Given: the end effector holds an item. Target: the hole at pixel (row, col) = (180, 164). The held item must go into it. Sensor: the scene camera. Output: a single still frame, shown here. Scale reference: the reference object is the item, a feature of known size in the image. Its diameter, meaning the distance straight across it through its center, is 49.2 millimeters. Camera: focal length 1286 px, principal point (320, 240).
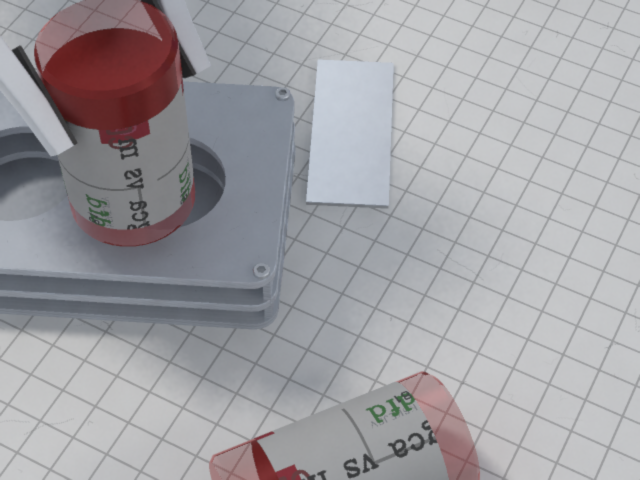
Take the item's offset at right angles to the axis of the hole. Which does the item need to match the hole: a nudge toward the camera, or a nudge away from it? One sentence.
It needs a nudge away from the camera.

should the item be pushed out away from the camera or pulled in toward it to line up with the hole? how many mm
pushed out away from the camera, 19.0 mm

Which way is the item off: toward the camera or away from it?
Toward the camera, 19.0 mm.

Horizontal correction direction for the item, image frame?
right
